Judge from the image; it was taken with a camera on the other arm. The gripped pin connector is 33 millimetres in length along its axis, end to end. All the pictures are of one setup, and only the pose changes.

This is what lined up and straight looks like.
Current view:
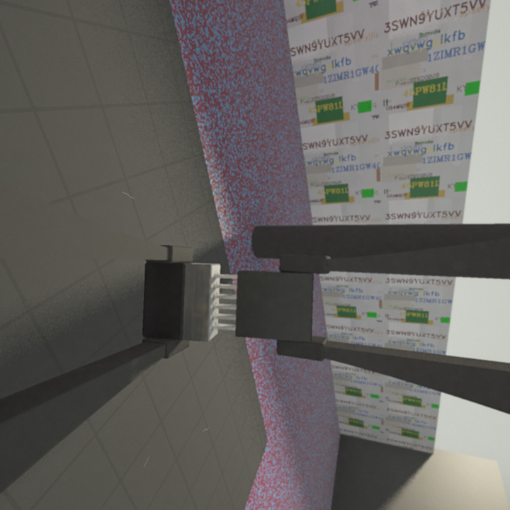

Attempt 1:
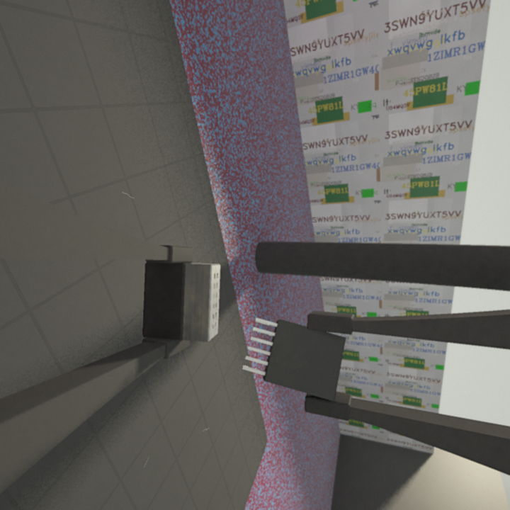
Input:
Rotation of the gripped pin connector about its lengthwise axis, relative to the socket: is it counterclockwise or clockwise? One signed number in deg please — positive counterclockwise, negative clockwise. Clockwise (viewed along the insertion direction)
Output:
-16.9
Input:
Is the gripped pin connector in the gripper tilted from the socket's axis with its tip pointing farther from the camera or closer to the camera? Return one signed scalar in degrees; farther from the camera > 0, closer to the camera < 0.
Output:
-8.6
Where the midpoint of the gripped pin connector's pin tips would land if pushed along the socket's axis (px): (219, 340)
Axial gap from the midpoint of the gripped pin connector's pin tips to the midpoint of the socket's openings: 11.5 mm

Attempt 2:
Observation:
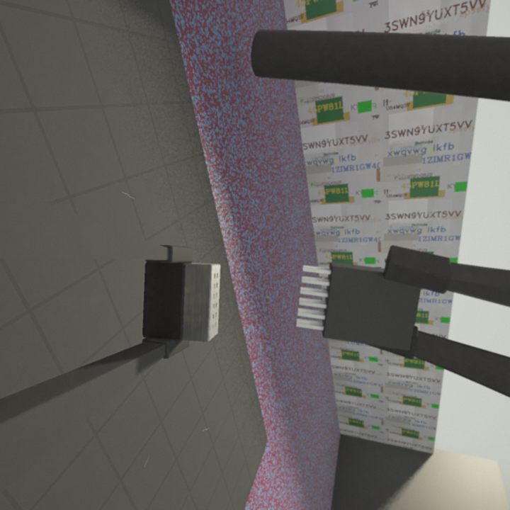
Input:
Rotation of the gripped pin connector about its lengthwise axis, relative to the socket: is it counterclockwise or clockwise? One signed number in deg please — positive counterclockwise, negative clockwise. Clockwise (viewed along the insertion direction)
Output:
8.3
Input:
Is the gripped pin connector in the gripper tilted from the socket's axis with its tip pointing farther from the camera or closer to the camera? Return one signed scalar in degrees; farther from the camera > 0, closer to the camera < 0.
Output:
-0.8
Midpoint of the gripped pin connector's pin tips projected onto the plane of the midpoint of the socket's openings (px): (208, 291)
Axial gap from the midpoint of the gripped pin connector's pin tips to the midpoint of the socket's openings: 29.2 mm

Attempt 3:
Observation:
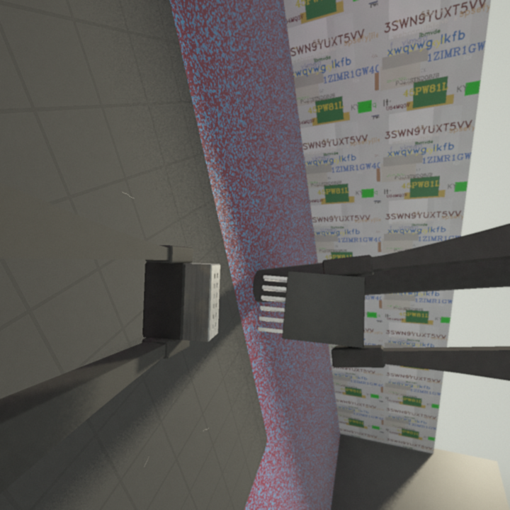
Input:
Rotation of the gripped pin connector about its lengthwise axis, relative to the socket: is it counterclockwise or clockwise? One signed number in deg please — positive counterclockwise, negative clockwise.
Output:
-14.2
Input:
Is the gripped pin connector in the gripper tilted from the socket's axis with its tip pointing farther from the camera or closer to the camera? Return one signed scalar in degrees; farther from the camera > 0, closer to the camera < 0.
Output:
0.4
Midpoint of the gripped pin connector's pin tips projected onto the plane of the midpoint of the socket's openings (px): (215, 300)
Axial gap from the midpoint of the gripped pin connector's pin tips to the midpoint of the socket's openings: 16.4 mm

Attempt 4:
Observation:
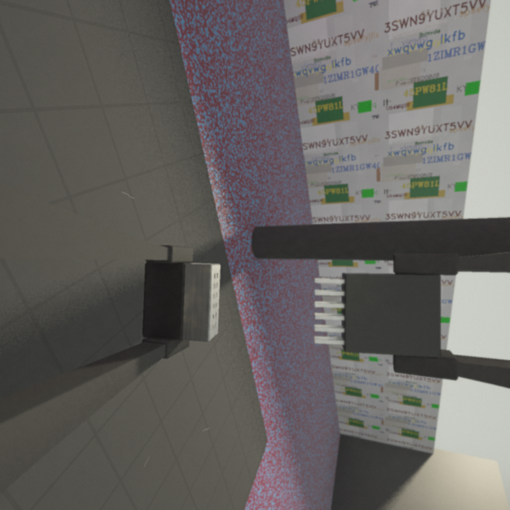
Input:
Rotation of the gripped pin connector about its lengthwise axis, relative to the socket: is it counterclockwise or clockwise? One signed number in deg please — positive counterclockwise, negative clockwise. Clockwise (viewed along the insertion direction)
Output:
0.0
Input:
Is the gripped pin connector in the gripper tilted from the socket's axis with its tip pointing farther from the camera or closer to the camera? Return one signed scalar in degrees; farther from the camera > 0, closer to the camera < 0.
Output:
1.0
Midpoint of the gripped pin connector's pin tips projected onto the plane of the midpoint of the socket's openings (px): (205, 303)
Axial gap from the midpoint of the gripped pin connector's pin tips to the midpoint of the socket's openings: 33.8 mm

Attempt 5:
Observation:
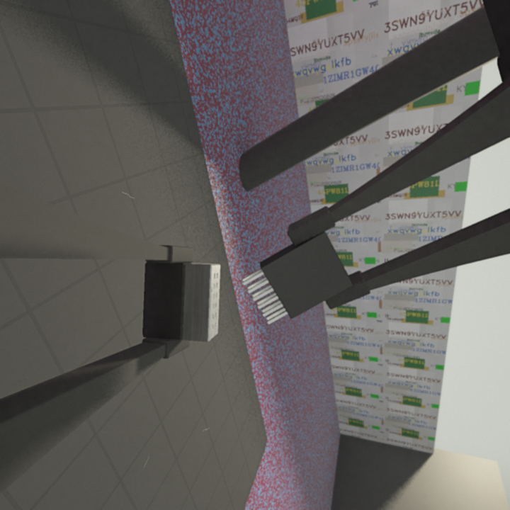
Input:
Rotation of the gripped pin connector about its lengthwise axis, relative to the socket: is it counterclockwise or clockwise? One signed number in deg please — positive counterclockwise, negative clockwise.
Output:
17.9
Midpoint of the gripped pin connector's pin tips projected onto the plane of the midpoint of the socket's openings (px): (219, 299)
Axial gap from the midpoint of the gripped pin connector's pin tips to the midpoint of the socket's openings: 13.4 mm

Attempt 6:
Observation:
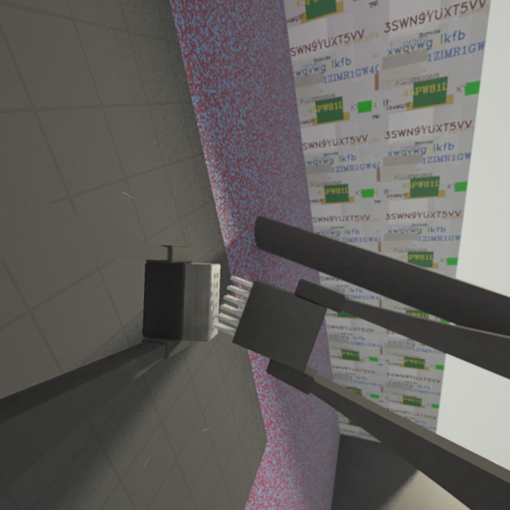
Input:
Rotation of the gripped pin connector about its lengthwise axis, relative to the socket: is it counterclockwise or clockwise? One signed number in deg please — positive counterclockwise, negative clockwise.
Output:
0.0
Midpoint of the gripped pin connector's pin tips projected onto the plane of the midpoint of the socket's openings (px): (215, 300)
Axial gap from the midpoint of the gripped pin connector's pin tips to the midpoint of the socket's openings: 3.1 mm

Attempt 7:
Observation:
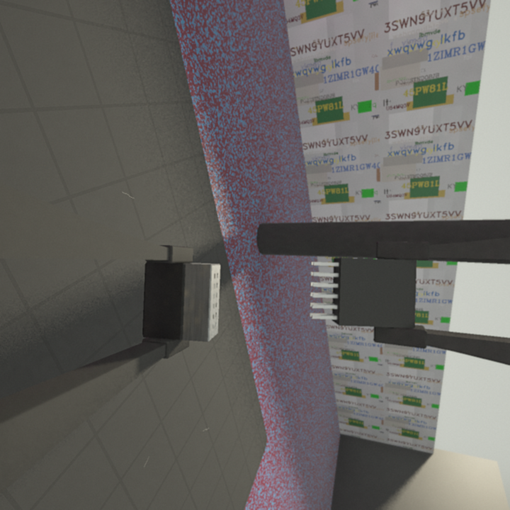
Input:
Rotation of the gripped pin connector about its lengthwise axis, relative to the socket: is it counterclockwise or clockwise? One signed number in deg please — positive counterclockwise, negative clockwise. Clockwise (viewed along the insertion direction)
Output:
0.0
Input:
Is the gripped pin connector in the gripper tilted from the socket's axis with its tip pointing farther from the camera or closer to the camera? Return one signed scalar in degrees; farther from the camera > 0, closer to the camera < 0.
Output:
-9.2
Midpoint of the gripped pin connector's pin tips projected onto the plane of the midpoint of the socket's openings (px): (215, 285)
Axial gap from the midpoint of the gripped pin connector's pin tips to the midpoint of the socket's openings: 33.1 mm
